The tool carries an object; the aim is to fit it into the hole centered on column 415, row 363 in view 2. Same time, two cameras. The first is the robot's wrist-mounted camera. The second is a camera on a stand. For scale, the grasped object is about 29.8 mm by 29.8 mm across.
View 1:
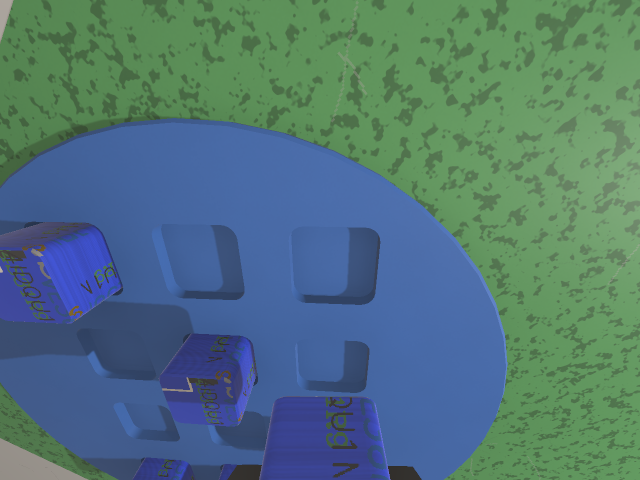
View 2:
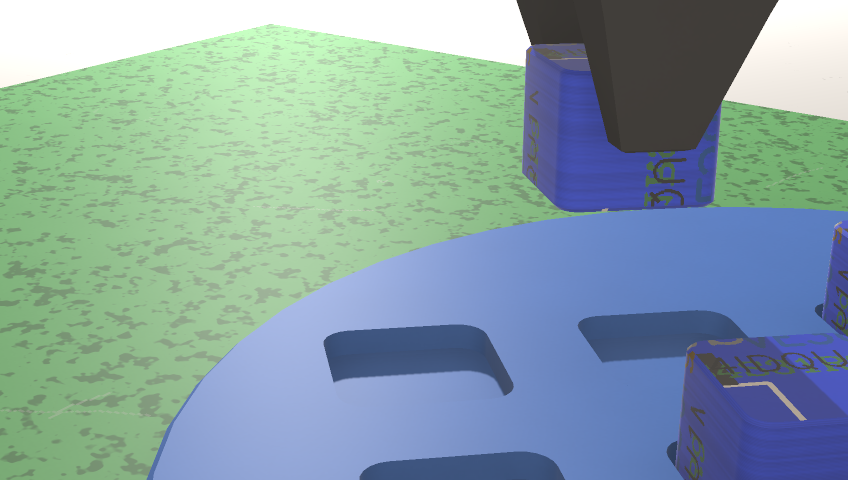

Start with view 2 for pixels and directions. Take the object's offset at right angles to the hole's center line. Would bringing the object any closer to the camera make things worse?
No

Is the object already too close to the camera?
No

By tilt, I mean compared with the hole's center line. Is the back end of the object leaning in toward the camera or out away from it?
away

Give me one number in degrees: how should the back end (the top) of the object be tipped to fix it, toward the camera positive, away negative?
+3°

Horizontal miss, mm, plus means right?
36.0 mm

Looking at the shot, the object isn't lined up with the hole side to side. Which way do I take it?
Left

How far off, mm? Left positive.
-36.0 mm
